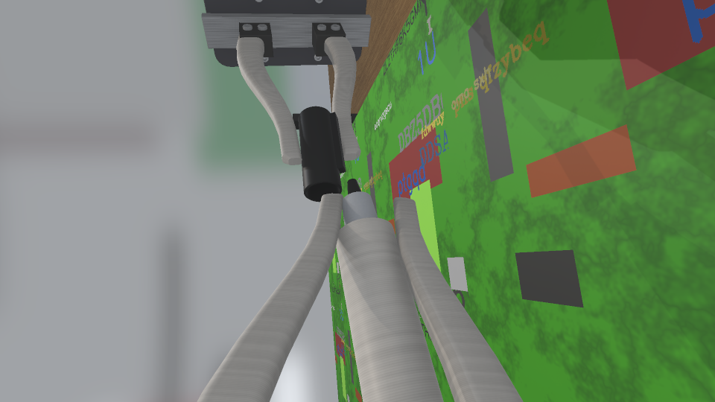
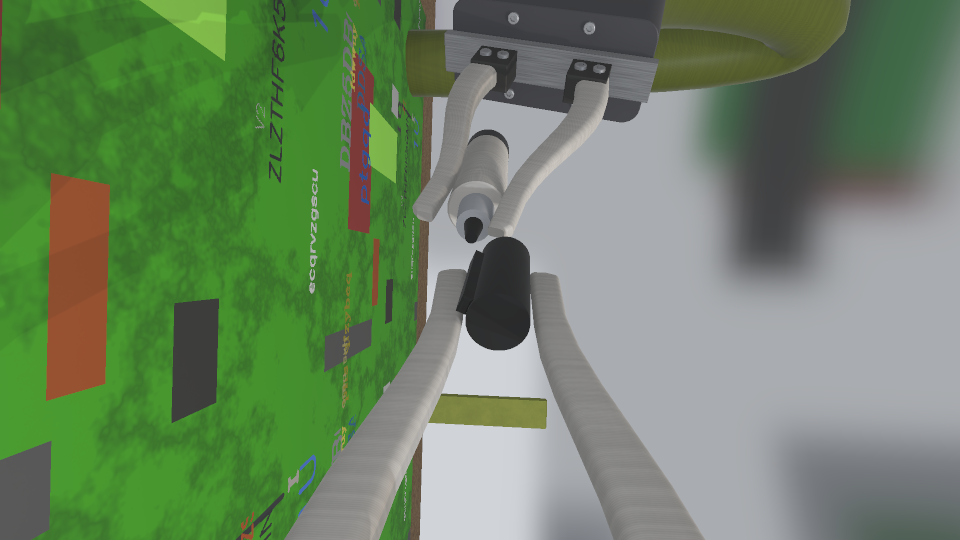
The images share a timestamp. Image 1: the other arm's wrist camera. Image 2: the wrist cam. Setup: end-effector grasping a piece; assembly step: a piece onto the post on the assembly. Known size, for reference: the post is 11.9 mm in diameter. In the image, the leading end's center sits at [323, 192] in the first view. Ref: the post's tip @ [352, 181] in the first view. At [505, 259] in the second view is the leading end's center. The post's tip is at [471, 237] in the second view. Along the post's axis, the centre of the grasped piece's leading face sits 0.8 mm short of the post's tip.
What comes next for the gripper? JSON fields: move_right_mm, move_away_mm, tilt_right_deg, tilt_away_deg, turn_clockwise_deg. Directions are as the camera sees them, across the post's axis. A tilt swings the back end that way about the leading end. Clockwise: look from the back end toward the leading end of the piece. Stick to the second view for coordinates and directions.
{"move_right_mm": -10.6, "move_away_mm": -5.3, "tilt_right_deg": 2, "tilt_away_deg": 5, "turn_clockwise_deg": 0}
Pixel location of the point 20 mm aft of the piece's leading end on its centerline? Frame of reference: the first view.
[318, 150]
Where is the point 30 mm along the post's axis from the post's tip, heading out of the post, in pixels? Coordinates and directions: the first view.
[339, 126]
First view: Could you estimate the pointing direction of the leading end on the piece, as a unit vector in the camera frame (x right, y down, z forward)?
[0.14, 0.85, -0.52]
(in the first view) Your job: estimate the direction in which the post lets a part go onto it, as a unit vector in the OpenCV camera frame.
[0.18, 0.79, -0.58]
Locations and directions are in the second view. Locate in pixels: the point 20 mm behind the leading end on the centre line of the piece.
[501, 288]
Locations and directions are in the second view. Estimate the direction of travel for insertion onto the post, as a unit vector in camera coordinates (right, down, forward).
[0.06, -0.47, 0.88]
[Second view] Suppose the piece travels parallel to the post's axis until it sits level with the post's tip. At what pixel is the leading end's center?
[505, 258]
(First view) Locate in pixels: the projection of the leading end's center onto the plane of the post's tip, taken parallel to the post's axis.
[323, 193]
